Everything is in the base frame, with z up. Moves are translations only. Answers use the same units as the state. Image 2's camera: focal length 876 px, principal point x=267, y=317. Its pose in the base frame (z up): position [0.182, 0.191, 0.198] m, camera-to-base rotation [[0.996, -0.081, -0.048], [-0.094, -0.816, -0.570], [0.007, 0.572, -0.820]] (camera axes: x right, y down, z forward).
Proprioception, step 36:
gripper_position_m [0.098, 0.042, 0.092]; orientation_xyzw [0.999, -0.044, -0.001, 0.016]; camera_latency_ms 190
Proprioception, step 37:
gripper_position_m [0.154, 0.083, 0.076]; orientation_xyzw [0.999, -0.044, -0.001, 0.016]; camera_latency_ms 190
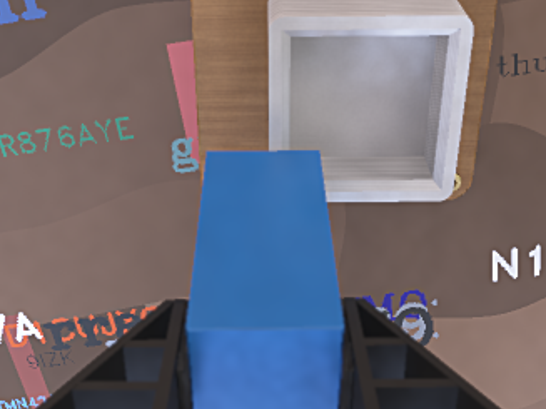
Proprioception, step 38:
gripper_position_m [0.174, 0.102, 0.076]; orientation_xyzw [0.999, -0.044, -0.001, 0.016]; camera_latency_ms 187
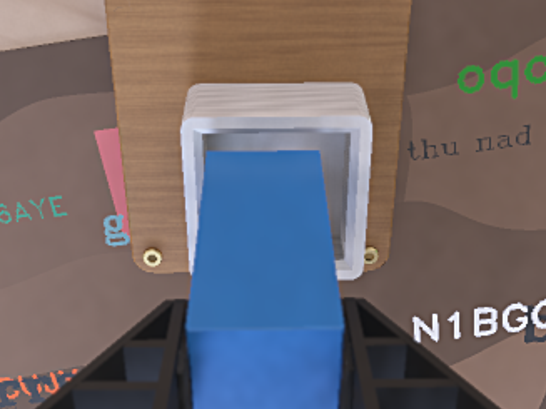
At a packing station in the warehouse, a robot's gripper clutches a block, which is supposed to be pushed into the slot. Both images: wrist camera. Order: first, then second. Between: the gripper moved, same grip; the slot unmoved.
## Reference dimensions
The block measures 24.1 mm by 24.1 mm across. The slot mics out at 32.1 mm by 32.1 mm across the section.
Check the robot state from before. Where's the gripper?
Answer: [0.174, 0.102, 0.076]
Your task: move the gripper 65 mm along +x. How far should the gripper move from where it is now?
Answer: [0.065, 0.000, 0.000]
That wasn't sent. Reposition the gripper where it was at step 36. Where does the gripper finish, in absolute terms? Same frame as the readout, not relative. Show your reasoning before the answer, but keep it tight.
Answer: Now at [0.174, 0.102, 0.076]
Move by [-0.076, -0.060, 0.016]
x: 0.174 - 0.076 = 0.098
y: 0.102 - 0.060 = 0.042
z: 0.076 + 0.016 = 0.092
Final answer: [0.098, 0.042, 0.092]
